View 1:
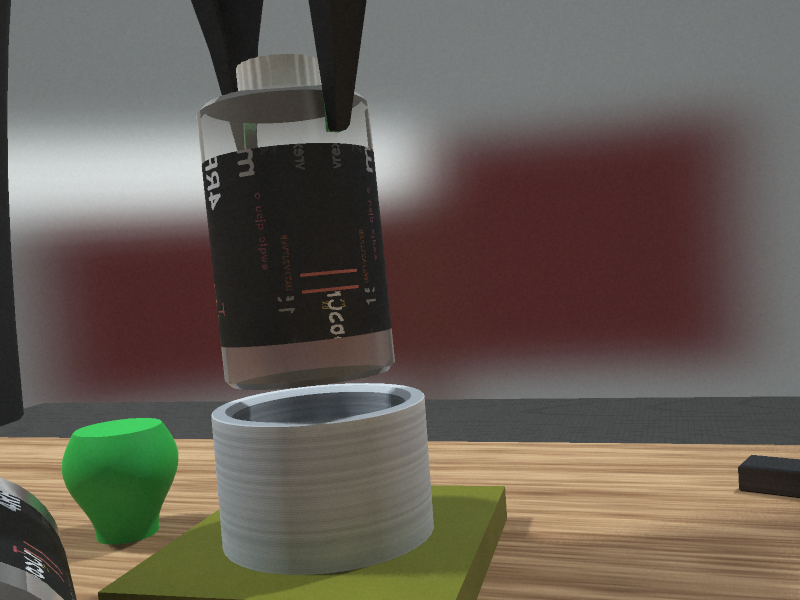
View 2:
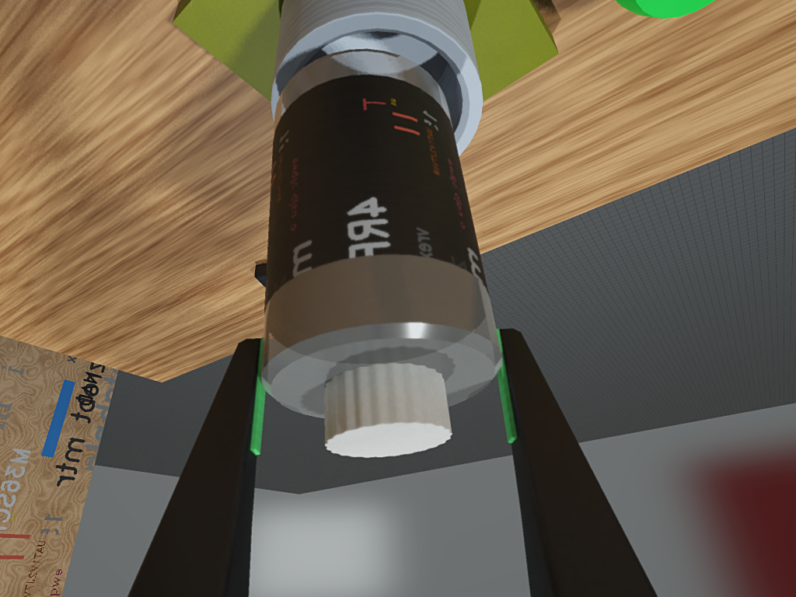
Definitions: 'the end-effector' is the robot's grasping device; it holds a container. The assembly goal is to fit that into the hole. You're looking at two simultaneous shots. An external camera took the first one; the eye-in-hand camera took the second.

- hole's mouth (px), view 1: [319, 401]
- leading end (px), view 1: [311, 376]
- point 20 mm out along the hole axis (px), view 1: [314, 339]
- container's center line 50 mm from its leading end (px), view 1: [294, 216]
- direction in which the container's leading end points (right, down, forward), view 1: [0.10, 0.99, 0.02]
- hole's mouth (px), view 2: [378, 117]
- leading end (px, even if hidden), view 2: [362, 125]
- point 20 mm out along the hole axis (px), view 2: [380, 162]
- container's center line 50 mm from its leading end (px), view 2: [373, 259]
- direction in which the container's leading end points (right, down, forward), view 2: [-0.09, -0.86, 0.50]
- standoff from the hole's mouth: 9.2 mm
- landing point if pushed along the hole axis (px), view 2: [362, 105]
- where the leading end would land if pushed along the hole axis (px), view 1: [313, 405]

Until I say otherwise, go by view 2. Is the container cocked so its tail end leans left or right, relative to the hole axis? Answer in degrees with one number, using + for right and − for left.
2

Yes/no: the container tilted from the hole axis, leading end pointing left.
yes

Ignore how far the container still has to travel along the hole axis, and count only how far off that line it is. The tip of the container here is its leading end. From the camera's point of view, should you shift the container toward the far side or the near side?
The far side

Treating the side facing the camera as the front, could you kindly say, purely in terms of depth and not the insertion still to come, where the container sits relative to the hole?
In front of it

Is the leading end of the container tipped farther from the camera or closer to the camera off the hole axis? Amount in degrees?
0°
